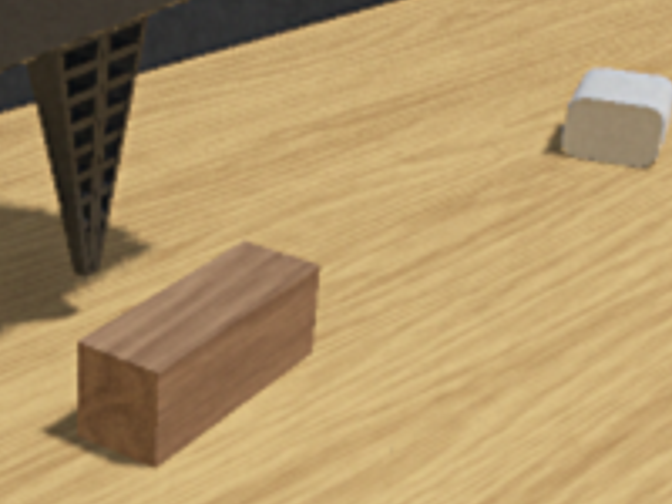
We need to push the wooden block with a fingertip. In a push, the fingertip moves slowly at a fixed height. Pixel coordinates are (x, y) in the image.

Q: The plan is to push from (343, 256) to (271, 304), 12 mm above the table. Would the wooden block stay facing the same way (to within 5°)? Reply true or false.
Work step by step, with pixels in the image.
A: In the image, it goes mostly left.
The center of mass is at (202, 347).
The push's line passes through the center of mass.
Pushing left, through the center of mass, slides it with almost no turn.
Answer: true
